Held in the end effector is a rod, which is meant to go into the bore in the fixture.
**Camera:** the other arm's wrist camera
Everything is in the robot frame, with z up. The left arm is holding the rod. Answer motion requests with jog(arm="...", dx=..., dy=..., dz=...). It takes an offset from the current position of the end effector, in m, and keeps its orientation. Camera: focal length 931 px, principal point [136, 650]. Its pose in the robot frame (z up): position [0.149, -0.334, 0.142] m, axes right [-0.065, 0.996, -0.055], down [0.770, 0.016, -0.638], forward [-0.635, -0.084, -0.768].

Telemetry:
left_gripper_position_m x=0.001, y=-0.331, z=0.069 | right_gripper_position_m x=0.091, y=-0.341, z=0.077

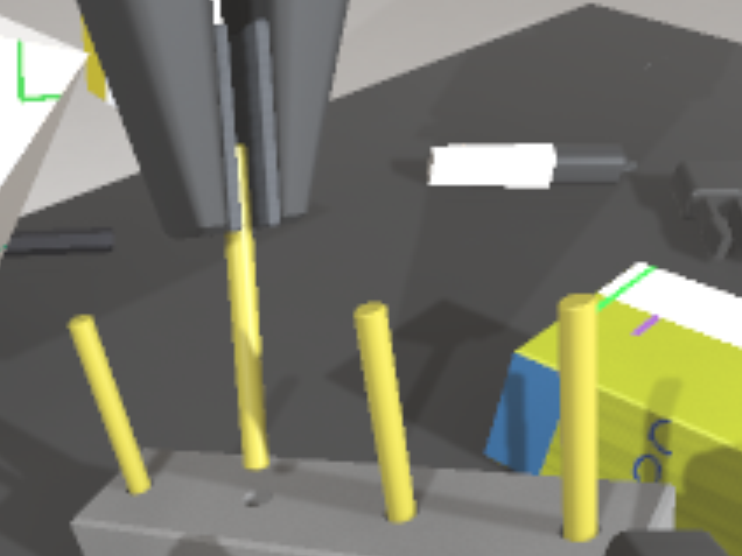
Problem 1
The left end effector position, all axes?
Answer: x=0.001, y=-0.331, z=0.069

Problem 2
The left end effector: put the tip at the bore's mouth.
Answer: jog(arm="left", dx=0.001, dy=0.000, dz=-0.006)

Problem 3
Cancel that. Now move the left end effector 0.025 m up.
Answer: jog(arm="left", dx=0.000, dy=0.000, dz=0.025)
